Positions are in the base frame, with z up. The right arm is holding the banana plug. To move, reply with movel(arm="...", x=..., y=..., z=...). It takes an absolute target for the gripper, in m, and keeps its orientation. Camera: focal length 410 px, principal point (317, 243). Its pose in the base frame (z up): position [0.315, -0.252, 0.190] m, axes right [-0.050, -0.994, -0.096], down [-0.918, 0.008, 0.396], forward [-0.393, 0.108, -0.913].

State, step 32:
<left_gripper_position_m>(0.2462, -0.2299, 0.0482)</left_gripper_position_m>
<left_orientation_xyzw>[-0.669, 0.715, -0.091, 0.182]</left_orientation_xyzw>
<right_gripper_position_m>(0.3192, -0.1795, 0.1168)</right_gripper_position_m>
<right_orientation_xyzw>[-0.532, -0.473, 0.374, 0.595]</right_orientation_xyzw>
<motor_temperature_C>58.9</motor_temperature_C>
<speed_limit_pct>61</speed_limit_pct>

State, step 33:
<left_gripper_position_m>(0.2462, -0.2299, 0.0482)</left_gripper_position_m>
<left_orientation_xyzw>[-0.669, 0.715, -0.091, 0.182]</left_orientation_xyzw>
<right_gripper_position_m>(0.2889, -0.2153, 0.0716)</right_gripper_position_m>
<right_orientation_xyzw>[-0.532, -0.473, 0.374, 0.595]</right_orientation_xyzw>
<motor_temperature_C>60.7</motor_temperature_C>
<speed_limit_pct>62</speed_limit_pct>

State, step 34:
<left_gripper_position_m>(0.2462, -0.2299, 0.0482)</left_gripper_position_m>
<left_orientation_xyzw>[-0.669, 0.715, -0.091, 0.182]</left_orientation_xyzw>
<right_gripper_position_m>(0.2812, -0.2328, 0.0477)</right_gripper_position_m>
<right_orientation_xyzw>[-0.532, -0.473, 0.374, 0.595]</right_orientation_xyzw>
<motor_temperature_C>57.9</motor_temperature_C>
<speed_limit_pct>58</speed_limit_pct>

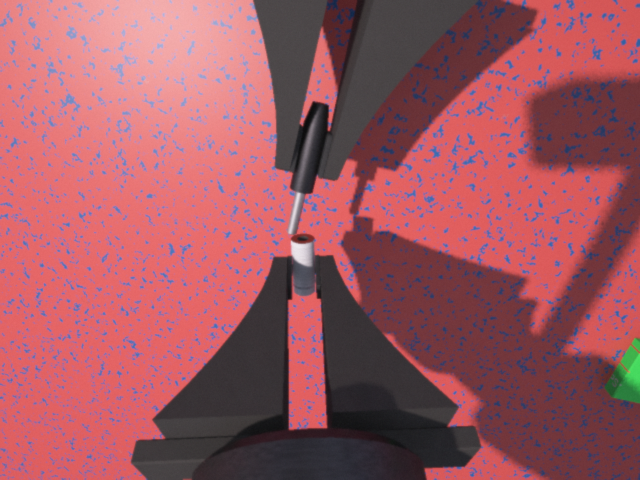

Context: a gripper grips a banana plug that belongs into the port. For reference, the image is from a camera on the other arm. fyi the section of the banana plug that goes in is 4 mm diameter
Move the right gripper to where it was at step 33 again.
movel(arm="right", x=0.2889, y=-0.2153, z=0.0716)
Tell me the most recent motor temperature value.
57.9 C
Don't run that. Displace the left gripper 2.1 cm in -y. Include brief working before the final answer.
Now at (0.2462, -0.2299, 0.0482)
Move by (0.0000, -0.0210, 0.0000)
x: 0.2462 + 0.0000 = 0.2462
y: -0.2299 - 0.0210 = -0.2509
z: 0.0482 + 0.0000 = 0.0482
Answer: movel(arm="left", x=0.2462, y=-0.2509, z=0.0482)
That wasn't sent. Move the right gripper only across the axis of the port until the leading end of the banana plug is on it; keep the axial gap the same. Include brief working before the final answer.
Now at (0.2812, -0.2328, 0.0477)
Move by (-0.0002, -0.0045, 0.0012)
x: 0.2812 - 0.0002 = 0.2810
y: -0.2328 - 0.0045 = -0.2373
z: 0.0477 + 0.0012 = 0.0489
Answer: movel(arm="right", x=0.2810, y=-0.2373, z=0.0489)
